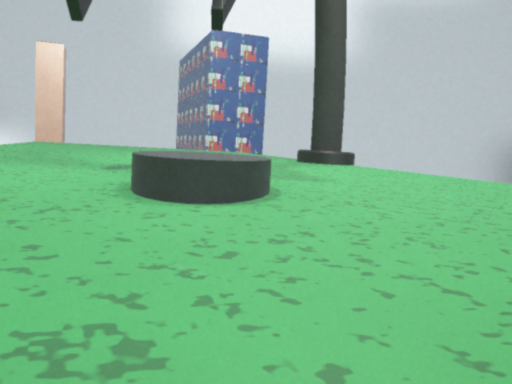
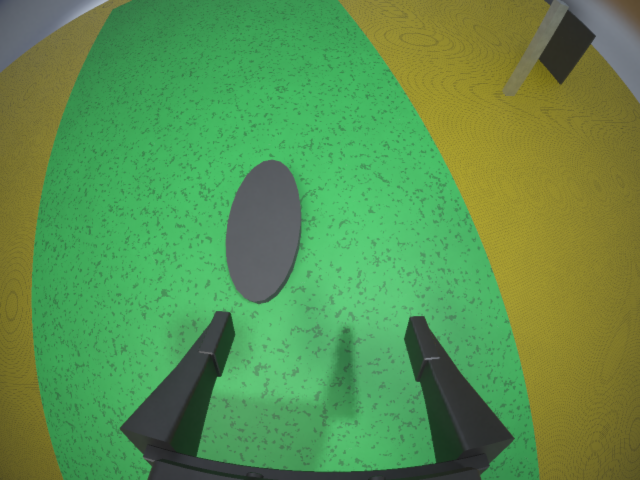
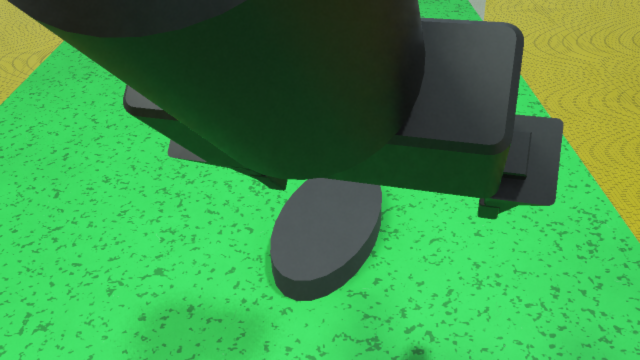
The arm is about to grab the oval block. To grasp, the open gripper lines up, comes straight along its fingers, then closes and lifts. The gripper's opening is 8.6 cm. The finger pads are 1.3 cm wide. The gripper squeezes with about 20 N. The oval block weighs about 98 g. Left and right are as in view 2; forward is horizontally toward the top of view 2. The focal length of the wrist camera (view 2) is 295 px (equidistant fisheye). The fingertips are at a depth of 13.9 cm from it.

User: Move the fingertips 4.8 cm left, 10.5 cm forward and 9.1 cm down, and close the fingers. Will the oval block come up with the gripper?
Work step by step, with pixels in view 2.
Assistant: Open fingertips: (220, 210) and (314, 211)
Their height above the table: 1.3 cm
Way in: clear.
The fingers overlap it by 1.2 cm from their tips.
Width at the pads: 6.4 cm
Once gripped, the pads press on it about 5° from head-on.
Weight: about 98 g
Center of mass: (264, 227)
The pads can hold that.
Answer: Yes.

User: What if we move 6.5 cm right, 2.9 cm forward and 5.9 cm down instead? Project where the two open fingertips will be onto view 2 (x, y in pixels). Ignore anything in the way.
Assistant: (351, 288) and (462, 287)

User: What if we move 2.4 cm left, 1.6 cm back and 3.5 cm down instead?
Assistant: (211, 349) and (350, 357)

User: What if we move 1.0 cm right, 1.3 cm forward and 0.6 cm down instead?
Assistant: (256, 299) and (419, 302)

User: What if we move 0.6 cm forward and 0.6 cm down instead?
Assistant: (238, 313) and (402, 317)

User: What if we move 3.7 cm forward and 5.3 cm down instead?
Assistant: (257, 275) and (381, 278)

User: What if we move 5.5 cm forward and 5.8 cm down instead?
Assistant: (260, 251) and (379, 254)

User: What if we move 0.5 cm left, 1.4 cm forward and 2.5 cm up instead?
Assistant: (207, 286) and (409, 292)

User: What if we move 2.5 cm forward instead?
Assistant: (236, 275) and (403, 280)
